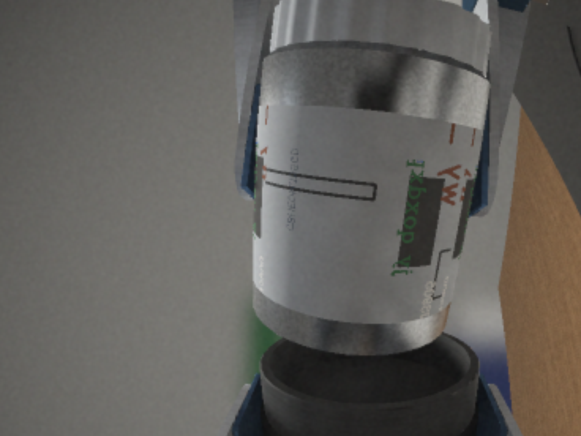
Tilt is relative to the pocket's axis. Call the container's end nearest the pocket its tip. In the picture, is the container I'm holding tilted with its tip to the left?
Yes
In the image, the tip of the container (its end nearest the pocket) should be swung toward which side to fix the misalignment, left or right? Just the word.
right
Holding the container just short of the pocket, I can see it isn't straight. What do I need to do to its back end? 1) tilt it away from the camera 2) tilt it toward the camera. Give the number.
1
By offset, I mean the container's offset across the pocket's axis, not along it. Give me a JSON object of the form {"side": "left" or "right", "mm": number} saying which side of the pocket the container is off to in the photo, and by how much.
{"side": "left", "mm": 5.7}
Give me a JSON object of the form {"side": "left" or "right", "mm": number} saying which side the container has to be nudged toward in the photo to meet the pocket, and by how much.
{"side": "right", "mm": 5.7}
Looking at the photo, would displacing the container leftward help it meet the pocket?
No
